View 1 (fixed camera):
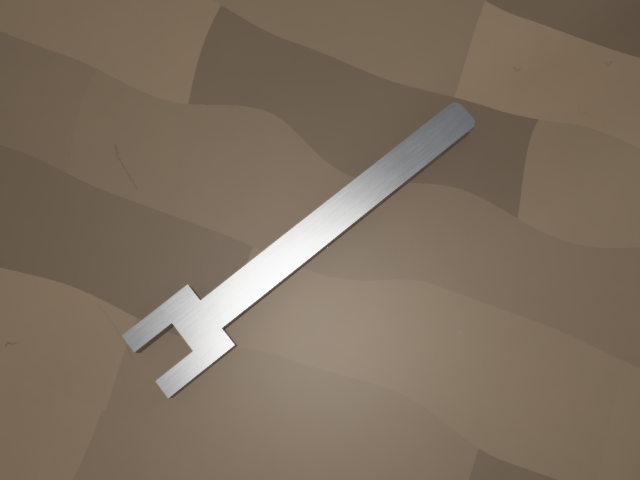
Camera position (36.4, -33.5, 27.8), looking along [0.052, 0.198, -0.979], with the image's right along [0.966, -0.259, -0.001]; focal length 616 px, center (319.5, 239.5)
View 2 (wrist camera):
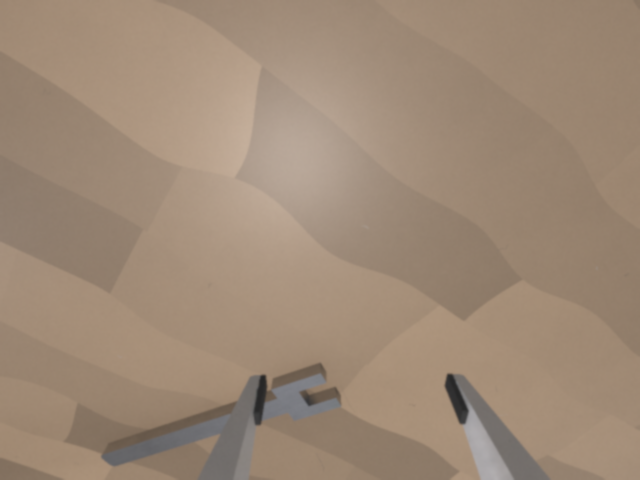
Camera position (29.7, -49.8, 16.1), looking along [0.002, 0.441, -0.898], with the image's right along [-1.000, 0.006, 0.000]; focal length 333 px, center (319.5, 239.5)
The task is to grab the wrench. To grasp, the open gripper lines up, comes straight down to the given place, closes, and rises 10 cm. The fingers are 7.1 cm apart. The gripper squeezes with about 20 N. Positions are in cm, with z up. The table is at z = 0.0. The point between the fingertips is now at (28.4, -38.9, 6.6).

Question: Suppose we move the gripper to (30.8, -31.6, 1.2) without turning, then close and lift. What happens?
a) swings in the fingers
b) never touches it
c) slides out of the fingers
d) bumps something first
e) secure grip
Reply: b
